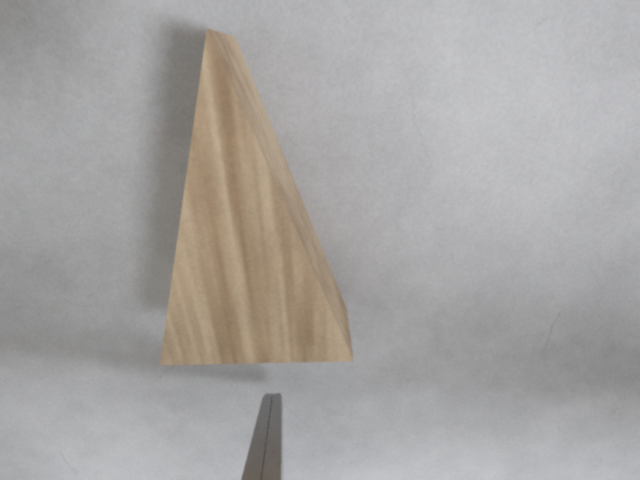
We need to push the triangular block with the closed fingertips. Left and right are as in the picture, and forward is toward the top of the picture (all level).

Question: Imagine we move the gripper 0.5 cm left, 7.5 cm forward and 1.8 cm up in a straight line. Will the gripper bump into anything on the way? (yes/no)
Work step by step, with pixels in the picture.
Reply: Path of the gripper's tip: (273, 399) to (195, 195)
Height above the table: 0.8 cm to 2.6 cm
After 2.7 cm, a finger hits the triangular block at (252, 362).
Answer: yes
